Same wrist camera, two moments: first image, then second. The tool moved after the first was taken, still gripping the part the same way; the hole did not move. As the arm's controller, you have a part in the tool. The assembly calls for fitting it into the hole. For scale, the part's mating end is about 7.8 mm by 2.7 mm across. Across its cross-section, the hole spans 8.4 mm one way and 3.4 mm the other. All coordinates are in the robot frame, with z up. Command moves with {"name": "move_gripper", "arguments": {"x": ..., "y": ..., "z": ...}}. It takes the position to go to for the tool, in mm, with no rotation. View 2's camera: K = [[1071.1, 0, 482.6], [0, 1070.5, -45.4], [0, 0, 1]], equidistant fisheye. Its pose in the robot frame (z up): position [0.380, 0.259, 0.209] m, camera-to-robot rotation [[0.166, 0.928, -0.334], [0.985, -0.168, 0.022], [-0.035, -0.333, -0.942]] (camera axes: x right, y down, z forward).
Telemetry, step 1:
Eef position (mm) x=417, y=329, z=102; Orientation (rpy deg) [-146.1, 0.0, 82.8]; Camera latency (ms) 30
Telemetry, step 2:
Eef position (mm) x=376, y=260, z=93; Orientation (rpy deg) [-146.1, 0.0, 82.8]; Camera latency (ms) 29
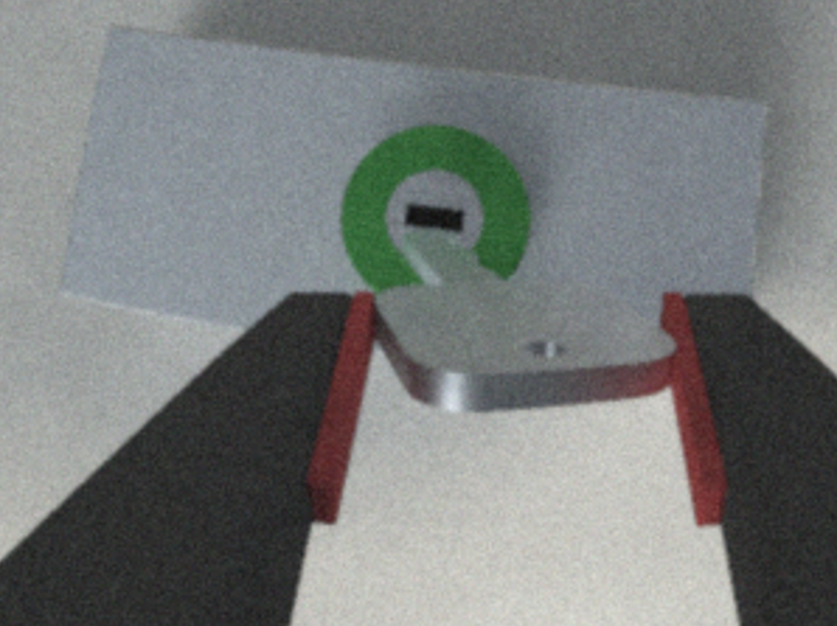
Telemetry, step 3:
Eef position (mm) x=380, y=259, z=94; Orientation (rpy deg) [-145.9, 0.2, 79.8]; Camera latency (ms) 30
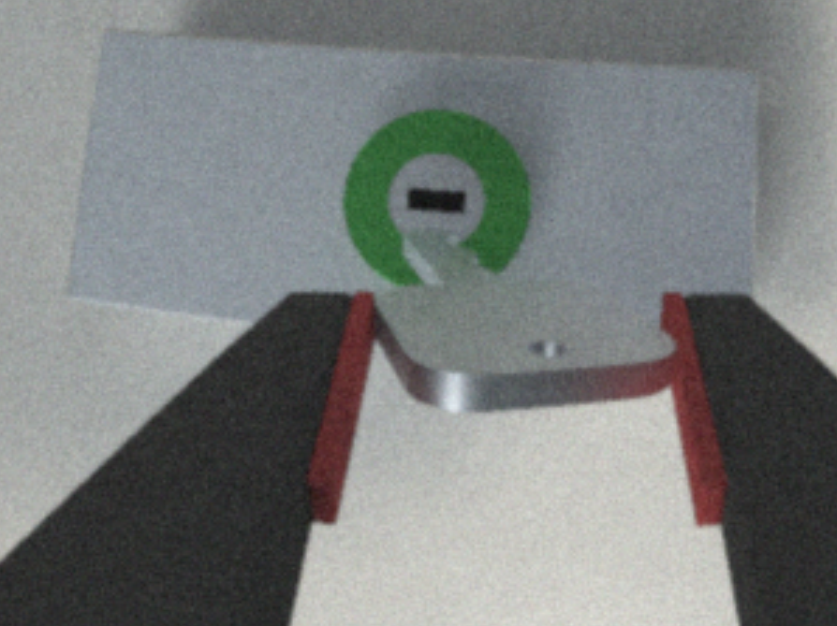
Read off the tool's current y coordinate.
259 mm
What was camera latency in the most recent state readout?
30 ms
